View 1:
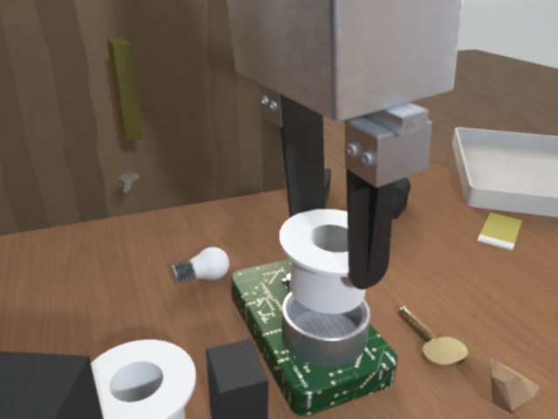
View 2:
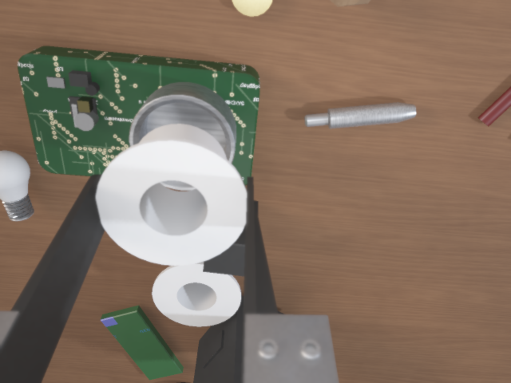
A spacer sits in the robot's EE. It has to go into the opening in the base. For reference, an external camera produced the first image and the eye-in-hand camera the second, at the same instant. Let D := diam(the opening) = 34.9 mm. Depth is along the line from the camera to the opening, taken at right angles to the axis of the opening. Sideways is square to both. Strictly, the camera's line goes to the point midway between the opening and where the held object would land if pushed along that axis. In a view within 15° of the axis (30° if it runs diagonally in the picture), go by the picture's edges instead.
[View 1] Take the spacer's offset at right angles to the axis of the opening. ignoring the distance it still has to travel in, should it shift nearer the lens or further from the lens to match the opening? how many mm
further from the lens, 2.3 mm

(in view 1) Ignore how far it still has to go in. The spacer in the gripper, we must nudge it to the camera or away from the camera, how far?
Away from the camera, 2.3 mm.

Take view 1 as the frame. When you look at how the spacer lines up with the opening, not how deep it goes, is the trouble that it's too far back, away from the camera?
No

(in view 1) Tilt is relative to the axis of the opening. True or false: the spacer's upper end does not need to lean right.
true

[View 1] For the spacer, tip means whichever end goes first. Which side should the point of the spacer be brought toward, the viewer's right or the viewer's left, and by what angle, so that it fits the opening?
The viewer's right, 3°

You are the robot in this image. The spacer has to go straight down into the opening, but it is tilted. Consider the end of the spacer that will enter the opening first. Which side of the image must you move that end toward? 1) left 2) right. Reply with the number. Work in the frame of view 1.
2

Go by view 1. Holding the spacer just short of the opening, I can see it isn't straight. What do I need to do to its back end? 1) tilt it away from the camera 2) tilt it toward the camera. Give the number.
1

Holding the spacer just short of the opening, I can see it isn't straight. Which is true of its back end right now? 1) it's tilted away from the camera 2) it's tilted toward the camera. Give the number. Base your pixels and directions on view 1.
2

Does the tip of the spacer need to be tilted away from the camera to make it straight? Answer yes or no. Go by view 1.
no
